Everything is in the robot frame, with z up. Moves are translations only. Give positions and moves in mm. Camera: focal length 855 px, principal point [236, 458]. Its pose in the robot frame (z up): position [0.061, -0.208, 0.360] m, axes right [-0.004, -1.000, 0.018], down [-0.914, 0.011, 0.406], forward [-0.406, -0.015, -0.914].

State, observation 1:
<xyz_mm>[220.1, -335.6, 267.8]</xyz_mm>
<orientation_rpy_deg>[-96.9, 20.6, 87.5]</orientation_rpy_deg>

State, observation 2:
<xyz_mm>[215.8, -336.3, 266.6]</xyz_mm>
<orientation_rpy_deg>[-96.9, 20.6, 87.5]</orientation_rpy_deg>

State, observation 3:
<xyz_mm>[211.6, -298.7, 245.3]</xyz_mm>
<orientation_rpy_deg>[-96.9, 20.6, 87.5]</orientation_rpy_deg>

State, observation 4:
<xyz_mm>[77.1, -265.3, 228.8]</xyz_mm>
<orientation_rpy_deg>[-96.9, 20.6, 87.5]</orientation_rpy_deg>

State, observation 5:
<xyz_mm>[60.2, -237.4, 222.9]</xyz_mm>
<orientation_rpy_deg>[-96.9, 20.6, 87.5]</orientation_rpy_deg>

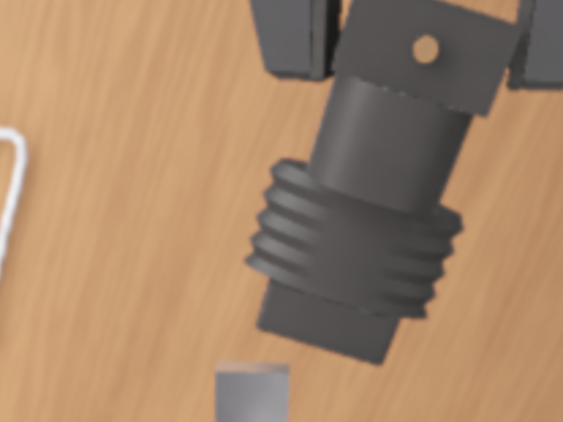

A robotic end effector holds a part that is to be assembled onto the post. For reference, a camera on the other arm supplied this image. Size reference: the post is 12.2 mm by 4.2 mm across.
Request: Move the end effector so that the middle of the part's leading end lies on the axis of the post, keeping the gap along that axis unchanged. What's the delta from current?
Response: [-0.7, 11.7, 6.5]

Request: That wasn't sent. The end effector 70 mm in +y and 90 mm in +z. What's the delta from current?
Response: [0.0, 70.0, 90.0]
